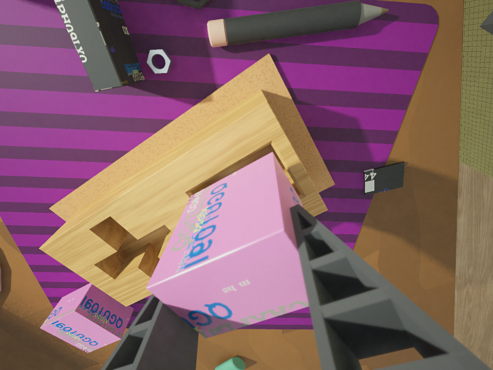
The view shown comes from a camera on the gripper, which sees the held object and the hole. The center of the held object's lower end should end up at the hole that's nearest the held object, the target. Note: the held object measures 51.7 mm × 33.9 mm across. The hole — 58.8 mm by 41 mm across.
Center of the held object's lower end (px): [246, 198]
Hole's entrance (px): [246, 194]
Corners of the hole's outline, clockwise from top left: [189, 193], [271, 144], [302, 196], [226, 234]
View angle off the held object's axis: 32°
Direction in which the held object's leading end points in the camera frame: [0.05, -0.48, 0.88]
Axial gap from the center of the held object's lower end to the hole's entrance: 16 mm
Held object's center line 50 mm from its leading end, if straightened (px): [249, 272]
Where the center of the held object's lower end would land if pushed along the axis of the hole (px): [245, 184]

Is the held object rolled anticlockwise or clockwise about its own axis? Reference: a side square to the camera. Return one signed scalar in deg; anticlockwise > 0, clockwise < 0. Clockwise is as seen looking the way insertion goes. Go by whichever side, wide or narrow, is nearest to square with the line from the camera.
36

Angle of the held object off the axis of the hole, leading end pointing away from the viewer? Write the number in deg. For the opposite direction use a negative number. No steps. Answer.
1

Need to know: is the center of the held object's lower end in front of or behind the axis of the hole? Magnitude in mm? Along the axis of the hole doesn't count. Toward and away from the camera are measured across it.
In front, 8 mm

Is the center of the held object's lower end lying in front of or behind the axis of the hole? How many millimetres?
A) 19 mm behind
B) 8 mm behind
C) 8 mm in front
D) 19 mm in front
C
